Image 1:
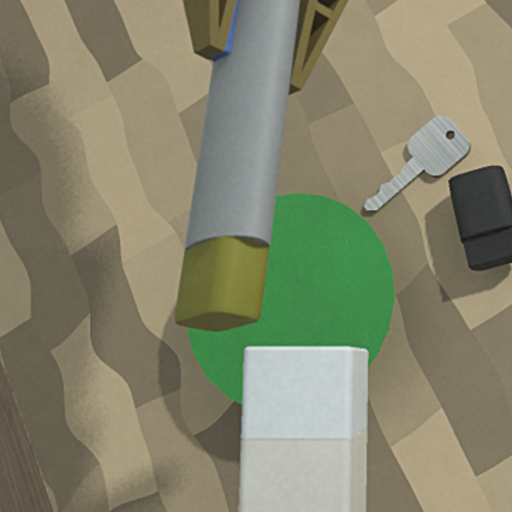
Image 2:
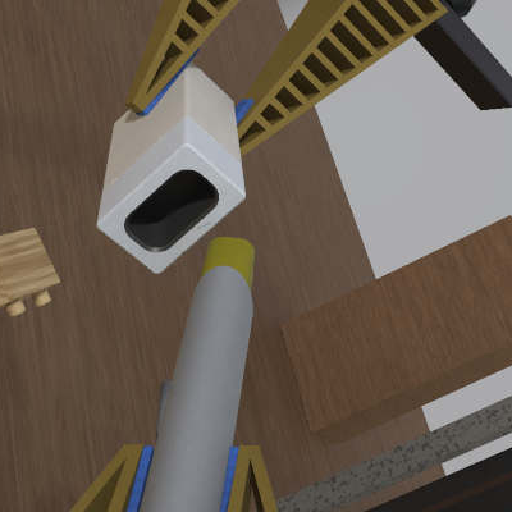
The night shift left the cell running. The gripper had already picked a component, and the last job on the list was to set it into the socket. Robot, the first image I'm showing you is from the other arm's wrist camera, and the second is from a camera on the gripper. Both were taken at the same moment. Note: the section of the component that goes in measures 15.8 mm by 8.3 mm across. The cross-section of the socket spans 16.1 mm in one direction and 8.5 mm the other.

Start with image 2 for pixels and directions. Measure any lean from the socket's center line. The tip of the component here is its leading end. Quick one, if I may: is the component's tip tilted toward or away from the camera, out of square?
Toward
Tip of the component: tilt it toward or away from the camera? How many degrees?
Away, 5.0°
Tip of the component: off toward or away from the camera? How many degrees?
Toward, 5.0°
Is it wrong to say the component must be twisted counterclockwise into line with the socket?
Yes
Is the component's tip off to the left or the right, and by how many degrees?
The right, 9.4°
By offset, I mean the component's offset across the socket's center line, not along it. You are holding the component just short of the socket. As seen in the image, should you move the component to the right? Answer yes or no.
No
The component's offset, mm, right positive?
10 mm
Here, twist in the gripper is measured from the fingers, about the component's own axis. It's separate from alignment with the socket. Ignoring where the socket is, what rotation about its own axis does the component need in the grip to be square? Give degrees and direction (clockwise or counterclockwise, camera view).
7.0° counterclockwise
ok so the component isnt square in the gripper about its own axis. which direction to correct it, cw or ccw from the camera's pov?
ccw
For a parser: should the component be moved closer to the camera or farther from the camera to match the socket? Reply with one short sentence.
It should be moved closer to the camera.
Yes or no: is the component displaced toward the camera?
No
